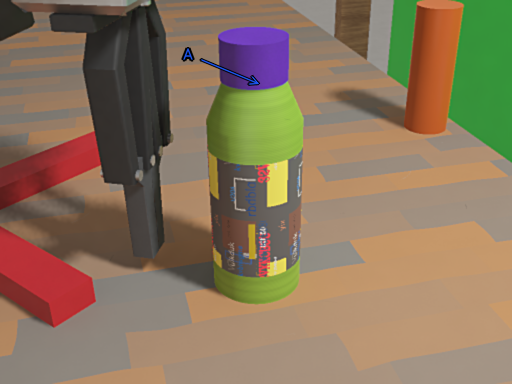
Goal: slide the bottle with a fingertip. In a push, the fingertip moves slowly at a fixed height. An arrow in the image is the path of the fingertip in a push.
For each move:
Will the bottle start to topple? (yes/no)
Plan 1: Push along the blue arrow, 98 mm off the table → yes
